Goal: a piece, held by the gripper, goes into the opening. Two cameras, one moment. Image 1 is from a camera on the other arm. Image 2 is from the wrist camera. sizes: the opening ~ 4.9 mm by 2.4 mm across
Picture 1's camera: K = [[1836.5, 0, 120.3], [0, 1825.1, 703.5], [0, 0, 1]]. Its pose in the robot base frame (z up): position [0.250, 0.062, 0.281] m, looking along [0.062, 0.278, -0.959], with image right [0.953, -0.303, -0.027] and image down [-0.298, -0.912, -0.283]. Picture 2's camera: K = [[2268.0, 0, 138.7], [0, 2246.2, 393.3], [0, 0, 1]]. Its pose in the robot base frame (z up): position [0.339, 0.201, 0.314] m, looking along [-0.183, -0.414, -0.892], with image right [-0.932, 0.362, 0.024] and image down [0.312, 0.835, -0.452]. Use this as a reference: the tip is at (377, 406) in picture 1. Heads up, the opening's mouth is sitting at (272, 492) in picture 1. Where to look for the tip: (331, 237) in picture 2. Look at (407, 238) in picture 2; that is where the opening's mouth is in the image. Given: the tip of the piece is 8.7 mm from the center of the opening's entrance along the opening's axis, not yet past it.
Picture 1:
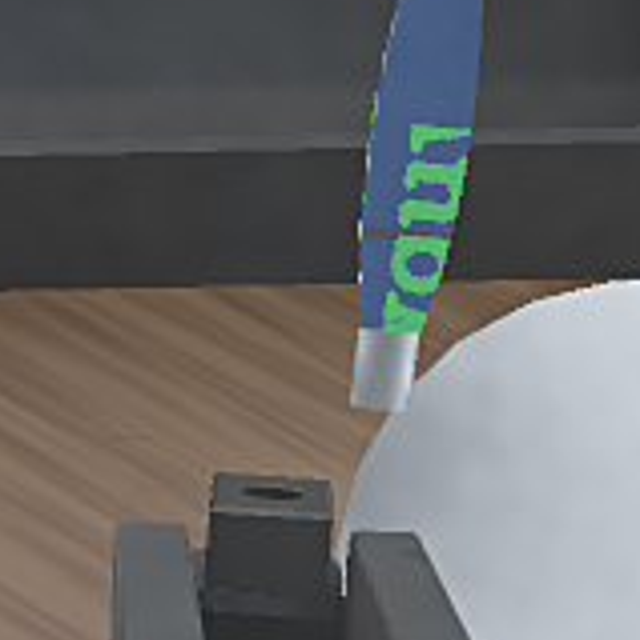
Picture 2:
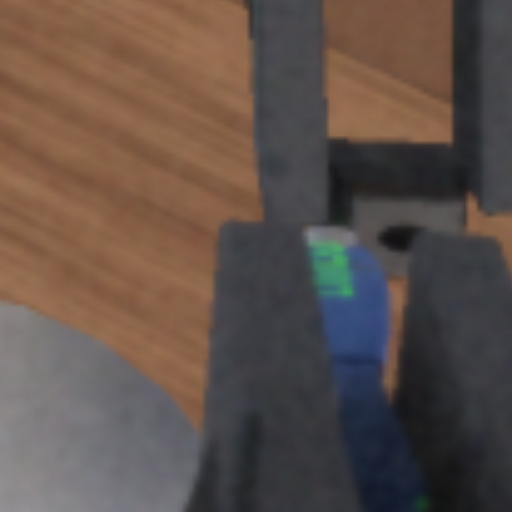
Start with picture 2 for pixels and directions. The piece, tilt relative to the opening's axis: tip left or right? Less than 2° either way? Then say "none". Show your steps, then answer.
Tip at (331, 237)
50 mm back along its center line: (360, 460)
If it were straight, that would be at (398, 395)
The difference has a component of 35.6 px left
At about 15.87 px/mm, that's 35.6 / 15.87 = 2.2 mm
Its rear end leans asin(2.2 / 50) = 3° that way, so its tip points right
Answer: right
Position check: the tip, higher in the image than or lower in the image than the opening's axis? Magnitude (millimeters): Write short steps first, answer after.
Tip at (331, 237), opening at (407, 238)
Gap along the axis ≈ 8.7 mm
Pushed straight in, it lands at (322, 217)
Its miss has a component of 21.1 px toward the top of the picture
Scale that way ≈ 11.1 px/mm
Offset = 21.1 / 11.1 = 1.9 mm
Answer: higher, 1.9 mm
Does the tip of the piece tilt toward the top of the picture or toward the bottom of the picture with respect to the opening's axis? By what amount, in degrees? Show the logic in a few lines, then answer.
Tip at (331, 237)
50 mm back along its center line: (360, 460)
If it were straight, that would be at (398, 395)
The difference has a component of 65.9 px toward the bottom of the picture
At about 15.09 px/mm, that's 65.9 / 15.09 = 4.4 mm
Its rear end leans asin(4.4 / 50) = 5° that way, so its tip points toward the top of the picture
Answer: up, 5°
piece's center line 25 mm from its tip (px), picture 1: (429, 72)
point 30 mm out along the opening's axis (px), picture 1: (305, 117)
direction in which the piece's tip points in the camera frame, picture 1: [-0.09, 0.89, 0.44]
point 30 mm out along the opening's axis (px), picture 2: (453, 318)
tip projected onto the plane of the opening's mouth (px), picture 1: (365, 507)
